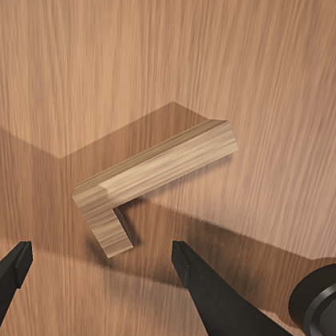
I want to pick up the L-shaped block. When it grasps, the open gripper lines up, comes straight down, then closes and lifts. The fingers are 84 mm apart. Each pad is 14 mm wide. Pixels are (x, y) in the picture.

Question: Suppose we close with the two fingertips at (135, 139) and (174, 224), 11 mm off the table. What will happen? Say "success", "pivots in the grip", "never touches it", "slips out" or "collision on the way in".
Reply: success
